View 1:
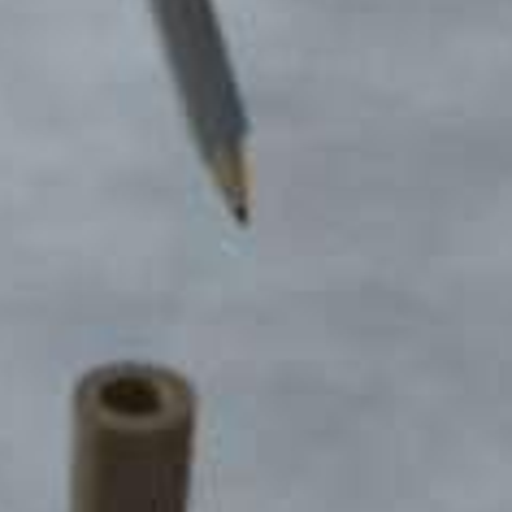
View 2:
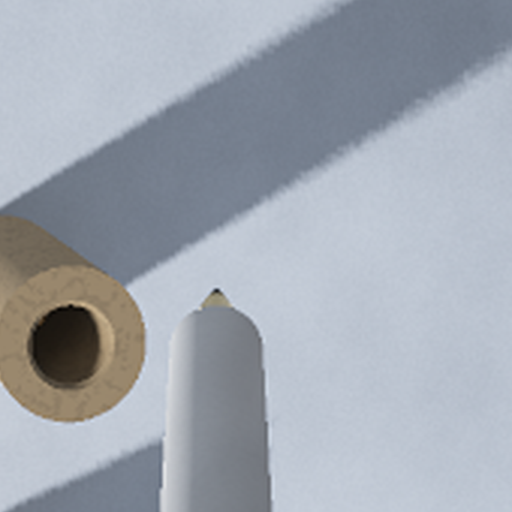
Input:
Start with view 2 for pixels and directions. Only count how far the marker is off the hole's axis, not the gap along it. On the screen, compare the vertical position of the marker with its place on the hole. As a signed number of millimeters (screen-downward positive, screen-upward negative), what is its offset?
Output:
-15.9 mm
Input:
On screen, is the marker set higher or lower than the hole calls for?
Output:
higher
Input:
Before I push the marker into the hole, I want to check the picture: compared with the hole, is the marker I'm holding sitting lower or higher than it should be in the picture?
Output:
higher
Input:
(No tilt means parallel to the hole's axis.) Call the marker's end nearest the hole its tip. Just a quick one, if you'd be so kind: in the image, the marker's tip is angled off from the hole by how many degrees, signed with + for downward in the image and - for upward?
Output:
-11.6°
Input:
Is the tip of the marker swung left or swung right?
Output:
It's swung right.
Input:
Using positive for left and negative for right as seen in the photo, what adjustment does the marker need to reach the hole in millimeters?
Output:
+11.9 mm
